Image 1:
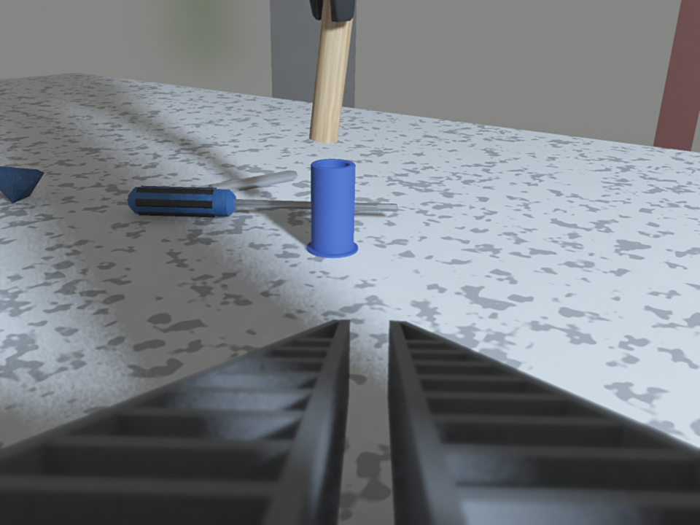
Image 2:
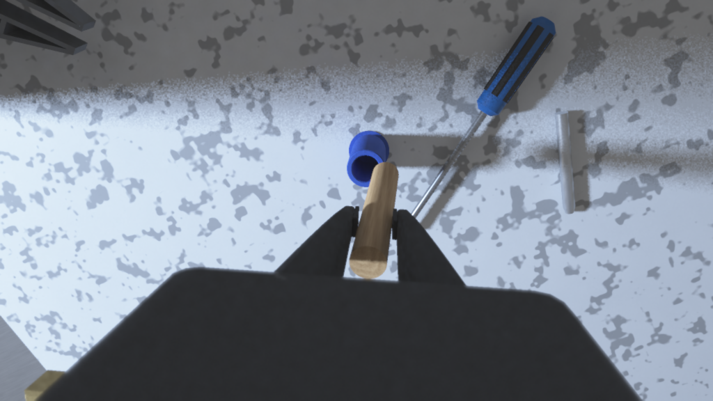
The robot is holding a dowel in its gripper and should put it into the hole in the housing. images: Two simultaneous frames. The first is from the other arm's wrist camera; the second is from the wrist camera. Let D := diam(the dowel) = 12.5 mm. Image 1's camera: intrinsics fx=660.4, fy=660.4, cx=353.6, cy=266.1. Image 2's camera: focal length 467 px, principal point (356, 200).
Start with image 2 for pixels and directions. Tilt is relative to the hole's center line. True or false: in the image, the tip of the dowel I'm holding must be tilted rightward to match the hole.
False
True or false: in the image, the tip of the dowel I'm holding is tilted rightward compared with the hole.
True
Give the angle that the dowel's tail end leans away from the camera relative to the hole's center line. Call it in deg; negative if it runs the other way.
6
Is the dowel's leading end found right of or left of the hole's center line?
right
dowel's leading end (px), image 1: (323, 139)
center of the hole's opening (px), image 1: (333, 163)
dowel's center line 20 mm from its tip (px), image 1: (328, 93)
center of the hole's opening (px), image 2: (365, 169)
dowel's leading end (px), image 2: (385, 174)
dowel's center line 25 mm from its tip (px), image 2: (381, 195)
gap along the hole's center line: 8.5 mm
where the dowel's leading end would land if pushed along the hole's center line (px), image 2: (385, 169)
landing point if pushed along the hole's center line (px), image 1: (323, 158)
